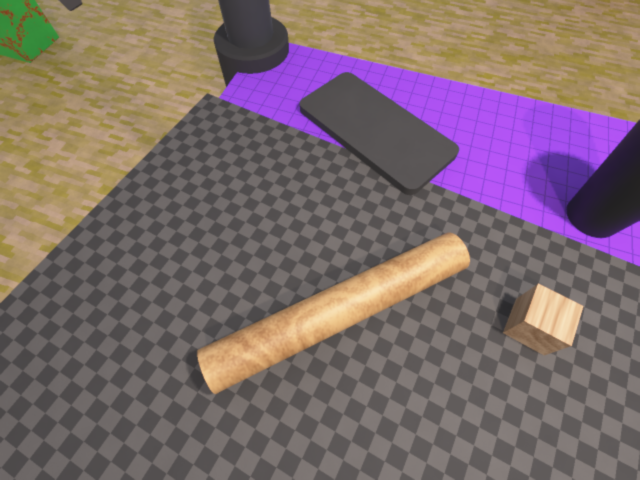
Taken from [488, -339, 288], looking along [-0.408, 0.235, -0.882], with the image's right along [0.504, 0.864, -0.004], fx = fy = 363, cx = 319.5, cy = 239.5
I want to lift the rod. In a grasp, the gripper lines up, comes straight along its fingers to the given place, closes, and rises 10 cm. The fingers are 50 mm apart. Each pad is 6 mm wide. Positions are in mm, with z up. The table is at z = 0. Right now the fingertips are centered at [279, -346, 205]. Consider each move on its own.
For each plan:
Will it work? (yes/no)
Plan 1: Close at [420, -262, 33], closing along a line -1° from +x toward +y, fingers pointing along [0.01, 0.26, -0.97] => no
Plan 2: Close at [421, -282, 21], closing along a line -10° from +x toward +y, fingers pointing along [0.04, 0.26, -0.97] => yes
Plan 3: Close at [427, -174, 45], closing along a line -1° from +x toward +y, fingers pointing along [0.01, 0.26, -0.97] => no
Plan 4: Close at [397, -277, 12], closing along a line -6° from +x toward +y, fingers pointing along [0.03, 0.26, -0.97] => no
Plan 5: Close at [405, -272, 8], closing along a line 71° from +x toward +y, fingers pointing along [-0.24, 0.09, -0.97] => no
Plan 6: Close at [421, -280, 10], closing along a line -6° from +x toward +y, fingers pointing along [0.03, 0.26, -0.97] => yes
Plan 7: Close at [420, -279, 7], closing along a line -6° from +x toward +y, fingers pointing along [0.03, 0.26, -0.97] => yes
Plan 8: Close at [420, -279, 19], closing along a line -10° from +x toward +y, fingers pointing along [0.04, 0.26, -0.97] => yes
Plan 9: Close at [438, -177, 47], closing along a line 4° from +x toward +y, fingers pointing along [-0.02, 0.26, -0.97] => no
